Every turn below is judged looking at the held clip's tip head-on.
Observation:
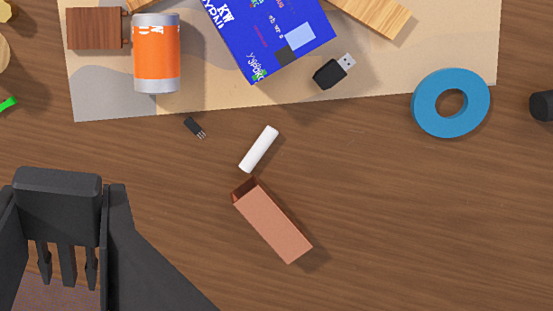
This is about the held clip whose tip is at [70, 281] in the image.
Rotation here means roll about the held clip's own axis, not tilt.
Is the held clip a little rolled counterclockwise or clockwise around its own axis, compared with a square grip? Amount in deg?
9° counterclockwise
